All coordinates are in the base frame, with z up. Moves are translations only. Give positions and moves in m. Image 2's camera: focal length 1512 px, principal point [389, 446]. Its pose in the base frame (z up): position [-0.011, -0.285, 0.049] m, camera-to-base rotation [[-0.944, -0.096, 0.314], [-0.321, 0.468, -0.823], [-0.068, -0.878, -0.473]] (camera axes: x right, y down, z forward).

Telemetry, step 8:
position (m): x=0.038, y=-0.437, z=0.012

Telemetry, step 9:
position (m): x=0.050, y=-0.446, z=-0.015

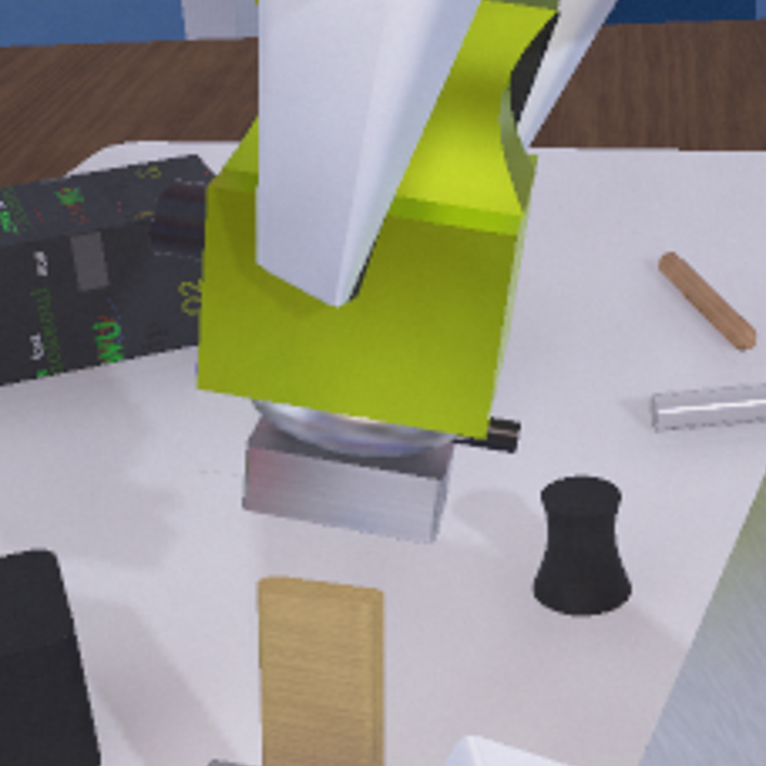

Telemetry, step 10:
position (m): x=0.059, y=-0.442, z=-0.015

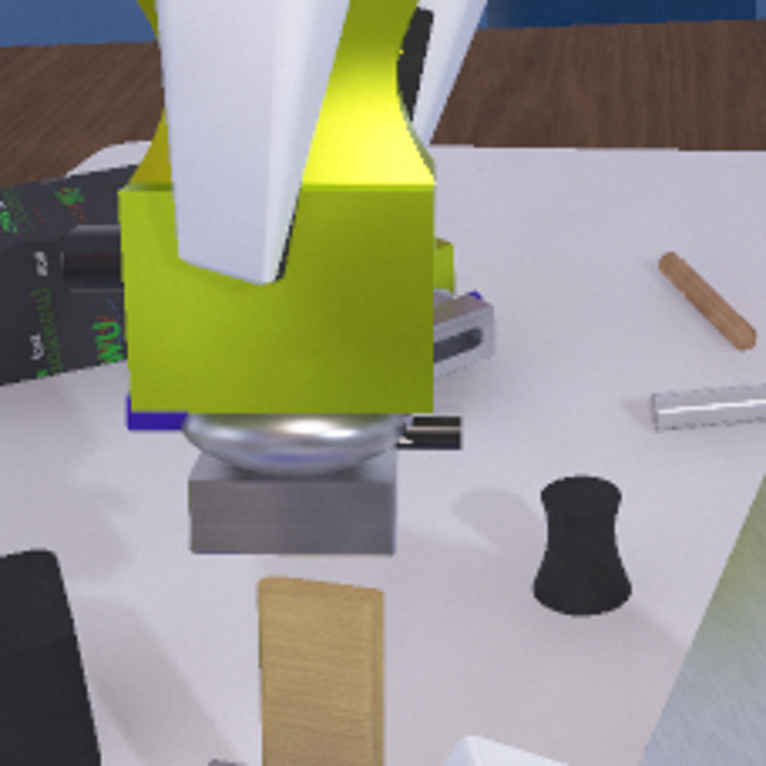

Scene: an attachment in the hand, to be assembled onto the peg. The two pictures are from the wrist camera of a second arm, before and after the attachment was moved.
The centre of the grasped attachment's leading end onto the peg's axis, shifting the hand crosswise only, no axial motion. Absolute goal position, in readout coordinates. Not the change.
x=0.056, y=-0.442, z=-0.015
